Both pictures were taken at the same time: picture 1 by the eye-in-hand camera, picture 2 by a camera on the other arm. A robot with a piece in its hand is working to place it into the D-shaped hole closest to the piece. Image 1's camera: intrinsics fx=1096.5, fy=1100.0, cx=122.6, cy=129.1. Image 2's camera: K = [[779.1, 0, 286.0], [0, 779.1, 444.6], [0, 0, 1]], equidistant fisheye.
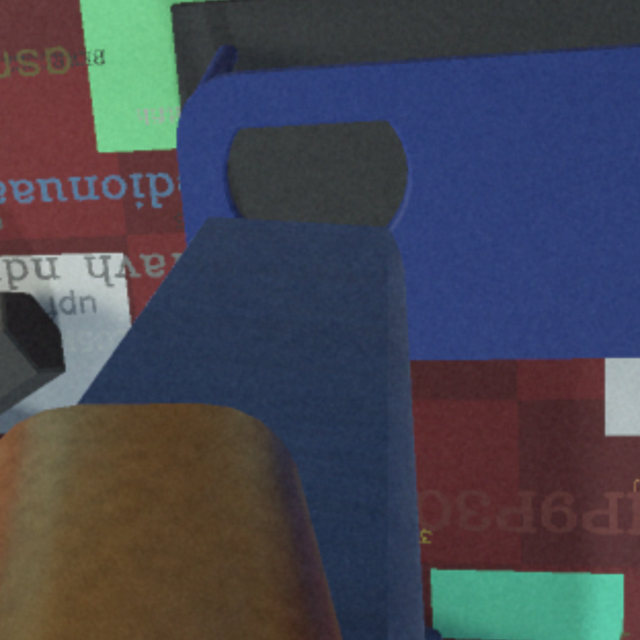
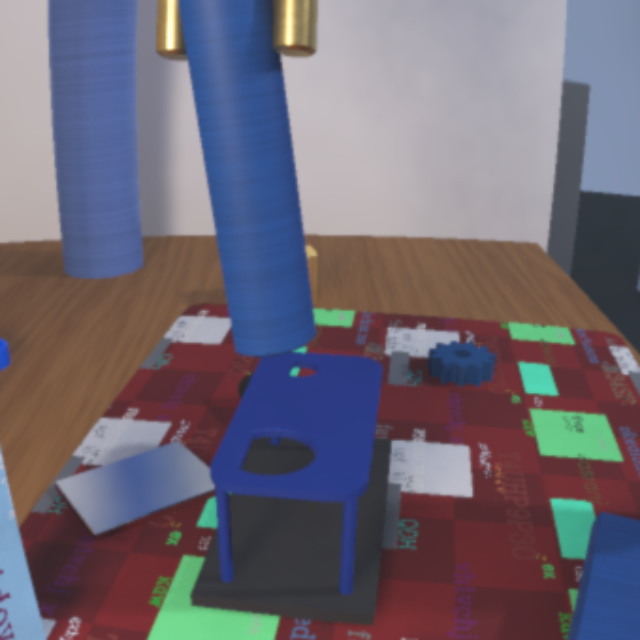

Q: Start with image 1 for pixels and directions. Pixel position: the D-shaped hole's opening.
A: [316, 177]
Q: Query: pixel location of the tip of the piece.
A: [295, 279]
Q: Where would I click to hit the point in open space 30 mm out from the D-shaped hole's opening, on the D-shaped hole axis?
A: [311, 234]
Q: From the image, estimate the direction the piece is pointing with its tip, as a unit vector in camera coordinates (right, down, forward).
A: [0.23, -0.15, 0.96]
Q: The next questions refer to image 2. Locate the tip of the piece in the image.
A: [271, 339]
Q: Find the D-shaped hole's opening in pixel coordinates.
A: [271, 450]
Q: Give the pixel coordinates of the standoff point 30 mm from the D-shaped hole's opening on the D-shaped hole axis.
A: [270, 378]
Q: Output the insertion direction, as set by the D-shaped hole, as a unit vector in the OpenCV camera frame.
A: [0.00, 0.86, 0.50]
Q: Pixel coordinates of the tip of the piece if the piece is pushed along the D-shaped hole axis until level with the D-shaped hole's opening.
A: [273, 453]
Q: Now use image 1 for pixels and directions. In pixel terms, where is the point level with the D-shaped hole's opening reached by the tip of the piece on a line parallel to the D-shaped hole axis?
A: [305, 182]
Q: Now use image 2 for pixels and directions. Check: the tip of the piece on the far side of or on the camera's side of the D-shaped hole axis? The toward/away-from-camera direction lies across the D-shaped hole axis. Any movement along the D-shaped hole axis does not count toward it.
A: camera's side
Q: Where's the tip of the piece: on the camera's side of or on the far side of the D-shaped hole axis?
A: camera's side
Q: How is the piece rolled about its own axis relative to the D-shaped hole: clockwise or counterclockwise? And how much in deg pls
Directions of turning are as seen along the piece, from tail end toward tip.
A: 5 degrees clockwise
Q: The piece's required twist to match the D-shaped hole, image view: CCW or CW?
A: CCW
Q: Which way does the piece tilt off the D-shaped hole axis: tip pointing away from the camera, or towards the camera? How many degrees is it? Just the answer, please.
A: 1 degree away
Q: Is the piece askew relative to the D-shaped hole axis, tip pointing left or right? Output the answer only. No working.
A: right
